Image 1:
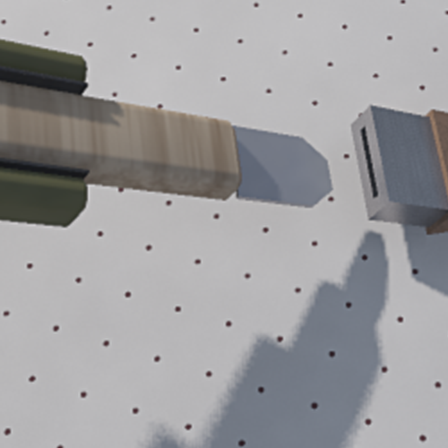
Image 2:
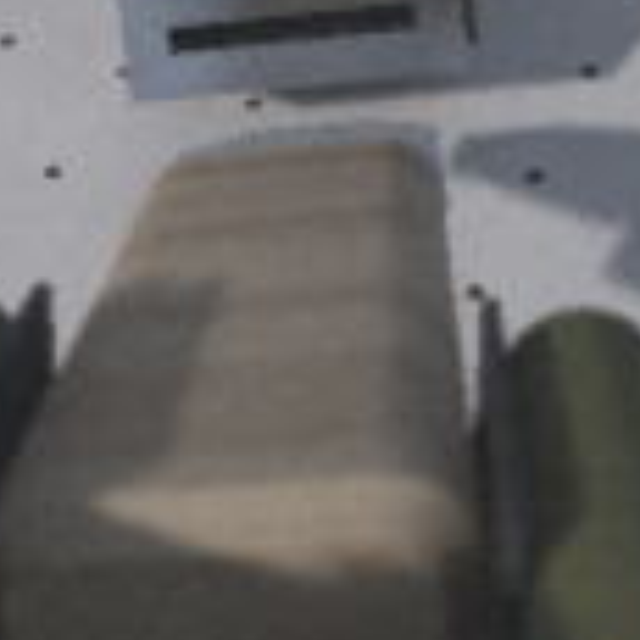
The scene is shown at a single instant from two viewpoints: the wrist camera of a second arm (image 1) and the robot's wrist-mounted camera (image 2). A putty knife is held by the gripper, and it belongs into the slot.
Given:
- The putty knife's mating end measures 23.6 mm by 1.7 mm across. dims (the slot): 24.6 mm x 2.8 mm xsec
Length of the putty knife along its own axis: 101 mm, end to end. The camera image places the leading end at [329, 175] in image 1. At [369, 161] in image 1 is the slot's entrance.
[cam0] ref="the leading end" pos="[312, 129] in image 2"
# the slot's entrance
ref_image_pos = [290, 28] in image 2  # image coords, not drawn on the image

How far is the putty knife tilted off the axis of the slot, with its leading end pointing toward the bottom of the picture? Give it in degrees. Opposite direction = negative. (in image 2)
+1
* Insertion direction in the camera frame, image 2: [0.03, -0.31, 0.95]
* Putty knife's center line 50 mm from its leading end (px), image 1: [173, 152]
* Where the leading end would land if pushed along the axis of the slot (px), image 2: [316, 106]
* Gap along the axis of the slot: 9.7 mm
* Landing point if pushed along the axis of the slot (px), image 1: [356, 179]
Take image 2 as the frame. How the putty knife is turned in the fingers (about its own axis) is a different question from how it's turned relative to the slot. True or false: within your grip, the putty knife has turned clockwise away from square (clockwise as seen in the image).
False
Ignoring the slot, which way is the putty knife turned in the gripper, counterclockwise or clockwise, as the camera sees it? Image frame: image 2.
It's turned counterclockwise in the gripper.
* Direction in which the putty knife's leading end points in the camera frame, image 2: [0.01, -0.29, 0.96]
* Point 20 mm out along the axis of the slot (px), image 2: [277, 68]
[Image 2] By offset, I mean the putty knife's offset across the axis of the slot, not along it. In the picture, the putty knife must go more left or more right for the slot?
More left
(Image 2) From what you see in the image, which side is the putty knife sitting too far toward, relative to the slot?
The right
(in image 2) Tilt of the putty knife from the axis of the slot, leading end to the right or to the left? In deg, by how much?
Left, 1°
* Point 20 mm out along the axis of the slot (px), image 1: [311, 152]
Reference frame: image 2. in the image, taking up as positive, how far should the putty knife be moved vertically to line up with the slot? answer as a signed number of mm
+8.0 mm
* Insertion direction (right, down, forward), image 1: [0.83, 0.08, 0.55]
